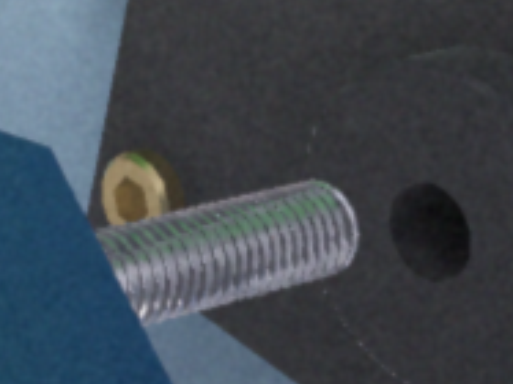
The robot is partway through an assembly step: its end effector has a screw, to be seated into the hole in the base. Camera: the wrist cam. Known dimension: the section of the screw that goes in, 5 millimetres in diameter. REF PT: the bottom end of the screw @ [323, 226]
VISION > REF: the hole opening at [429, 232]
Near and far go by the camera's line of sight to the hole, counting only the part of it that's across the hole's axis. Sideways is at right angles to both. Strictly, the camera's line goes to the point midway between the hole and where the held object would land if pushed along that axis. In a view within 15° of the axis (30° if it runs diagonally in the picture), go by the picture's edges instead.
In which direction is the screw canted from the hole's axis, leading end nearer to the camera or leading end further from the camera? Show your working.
If it were straight, the screw would be seen about 44° from end-on
It's seen about 39° from end-on
Its tail end leans 44 - 39 = 5° nearer to the camera, so its leading end points further from the camera
Final answer: Further

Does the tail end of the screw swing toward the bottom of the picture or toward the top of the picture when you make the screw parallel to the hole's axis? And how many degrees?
Down, 2 degrees

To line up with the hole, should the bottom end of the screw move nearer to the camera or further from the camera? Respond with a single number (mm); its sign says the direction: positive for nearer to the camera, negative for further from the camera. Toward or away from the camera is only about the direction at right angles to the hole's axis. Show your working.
Leading end at [323, 226], hole at [429, 232]
Gap along the axis ≈ 8.9 mm
Pushed straight in, it lands at [429, 193]
Its miss has a component of 13.4 px nearer to the camera
Scale that way ≈ 13.82 px/mm
Offset = 13.4 / 13.82 = 1.0 mm
Final answer: -1.0

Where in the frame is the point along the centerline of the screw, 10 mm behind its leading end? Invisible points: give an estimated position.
[198, 258]

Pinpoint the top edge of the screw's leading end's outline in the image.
[308, 181]

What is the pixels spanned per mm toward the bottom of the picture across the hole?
18.8
